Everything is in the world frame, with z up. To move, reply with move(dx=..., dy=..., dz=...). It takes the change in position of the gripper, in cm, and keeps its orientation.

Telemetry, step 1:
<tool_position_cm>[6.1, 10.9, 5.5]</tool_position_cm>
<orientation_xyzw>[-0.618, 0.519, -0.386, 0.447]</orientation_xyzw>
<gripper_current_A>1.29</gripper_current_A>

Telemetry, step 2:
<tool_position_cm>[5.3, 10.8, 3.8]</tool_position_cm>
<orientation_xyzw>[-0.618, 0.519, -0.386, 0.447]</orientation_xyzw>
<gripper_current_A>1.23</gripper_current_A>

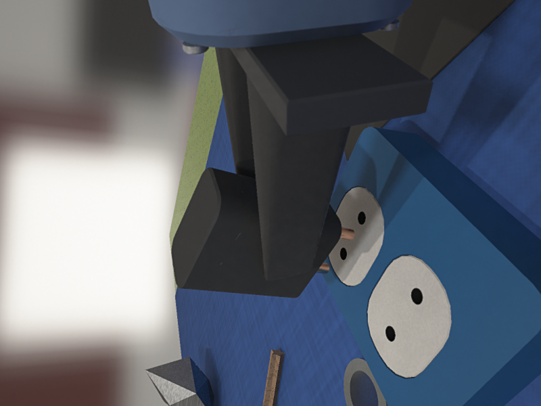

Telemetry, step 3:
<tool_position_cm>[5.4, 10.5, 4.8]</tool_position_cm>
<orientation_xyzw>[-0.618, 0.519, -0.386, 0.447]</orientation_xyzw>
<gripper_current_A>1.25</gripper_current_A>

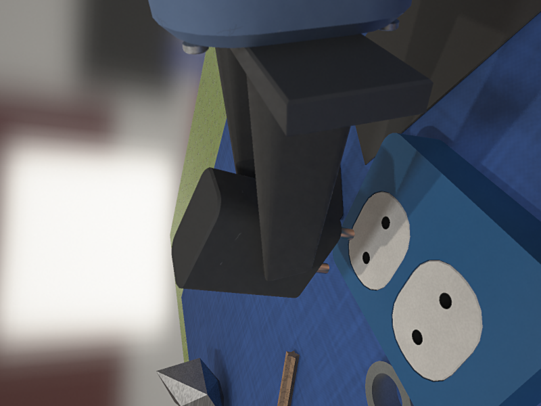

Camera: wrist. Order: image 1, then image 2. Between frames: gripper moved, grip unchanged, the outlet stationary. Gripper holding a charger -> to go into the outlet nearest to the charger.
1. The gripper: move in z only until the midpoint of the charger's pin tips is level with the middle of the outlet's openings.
move(dx=0.0, dy=0.0, dz=-1.5)

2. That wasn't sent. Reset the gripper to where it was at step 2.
move(dx=-0.1, dy=0.3, dz=-1.0)
